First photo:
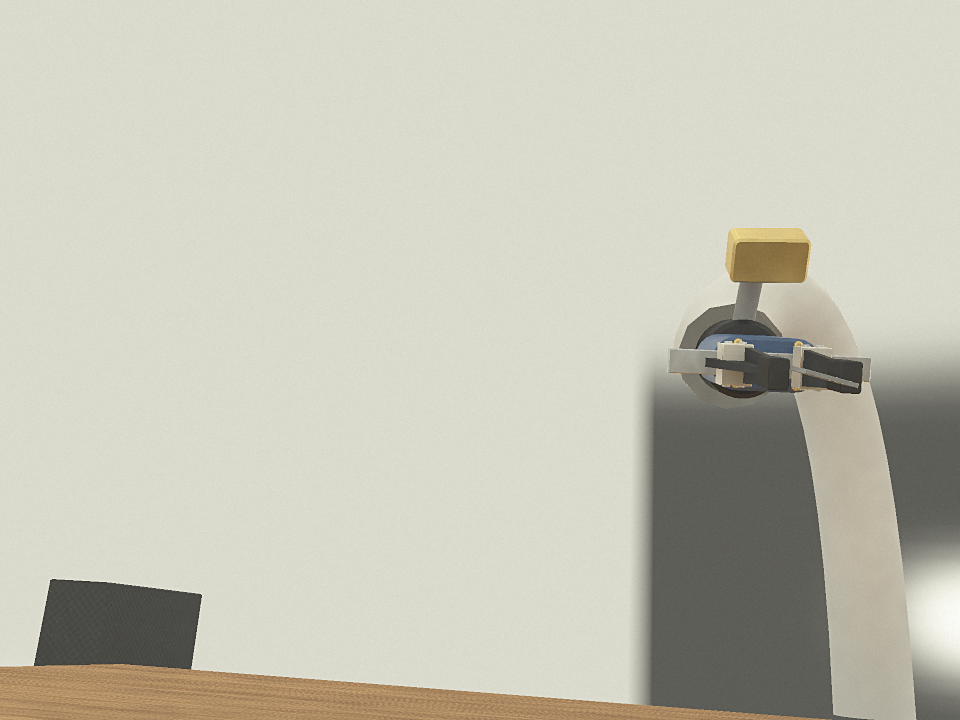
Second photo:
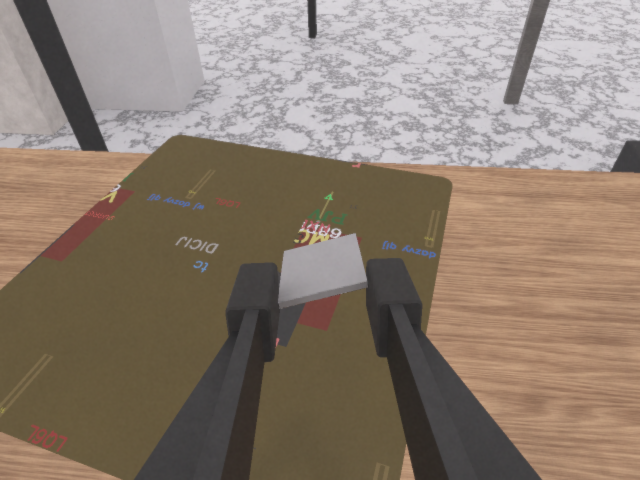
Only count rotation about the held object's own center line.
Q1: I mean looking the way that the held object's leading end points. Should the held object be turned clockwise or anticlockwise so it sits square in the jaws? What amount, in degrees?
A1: 13 degrees clockwise
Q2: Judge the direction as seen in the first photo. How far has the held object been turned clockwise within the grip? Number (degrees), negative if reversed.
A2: +13
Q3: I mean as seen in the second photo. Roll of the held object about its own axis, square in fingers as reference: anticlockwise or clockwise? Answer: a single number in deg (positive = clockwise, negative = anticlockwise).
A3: -13
